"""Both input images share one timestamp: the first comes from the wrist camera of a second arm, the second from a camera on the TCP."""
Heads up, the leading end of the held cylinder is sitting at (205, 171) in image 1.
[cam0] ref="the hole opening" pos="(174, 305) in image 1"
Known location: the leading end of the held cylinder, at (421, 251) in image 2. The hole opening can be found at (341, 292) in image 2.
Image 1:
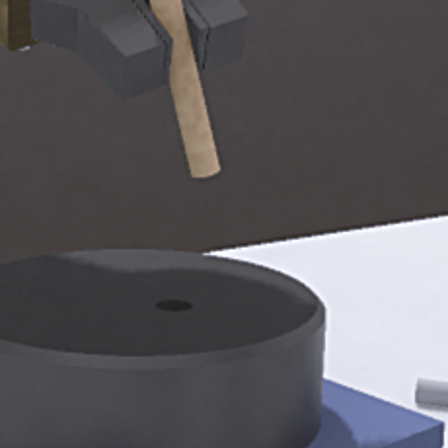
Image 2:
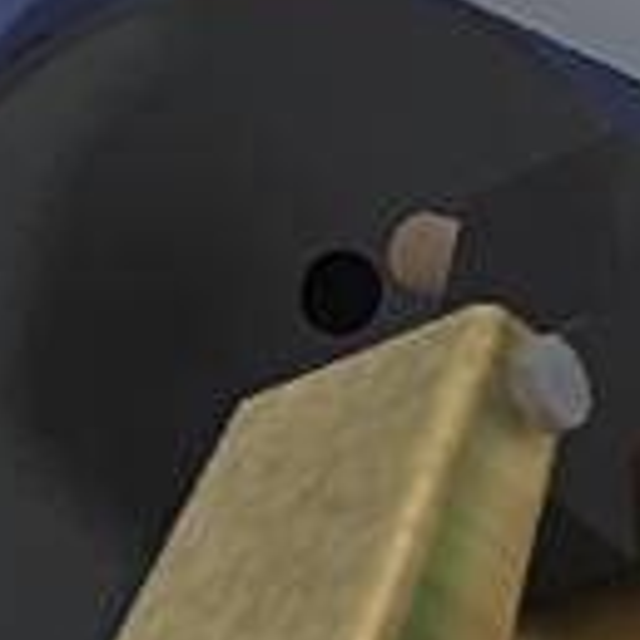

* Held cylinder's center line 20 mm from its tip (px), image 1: (185, 85)
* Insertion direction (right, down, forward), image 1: [-0.03, 0.97, 0.22]
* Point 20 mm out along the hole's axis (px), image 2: (419, 304)
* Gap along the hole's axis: 30 mm
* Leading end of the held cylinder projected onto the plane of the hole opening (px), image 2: (302, 242)
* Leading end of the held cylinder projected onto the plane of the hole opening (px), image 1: (202, 304)
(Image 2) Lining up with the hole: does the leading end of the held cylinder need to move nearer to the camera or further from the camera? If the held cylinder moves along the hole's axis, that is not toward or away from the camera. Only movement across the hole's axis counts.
Further
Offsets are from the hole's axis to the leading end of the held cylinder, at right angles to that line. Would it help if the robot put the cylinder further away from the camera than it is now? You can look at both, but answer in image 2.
Yes
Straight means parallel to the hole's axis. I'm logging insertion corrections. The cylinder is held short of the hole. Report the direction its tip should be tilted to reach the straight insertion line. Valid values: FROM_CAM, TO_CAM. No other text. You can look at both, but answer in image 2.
FROM_CAM
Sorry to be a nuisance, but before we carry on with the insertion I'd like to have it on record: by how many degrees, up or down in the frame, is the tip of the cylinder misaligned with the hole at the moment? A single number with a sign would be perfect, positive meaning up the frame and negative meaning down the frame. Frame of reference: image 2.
+7°
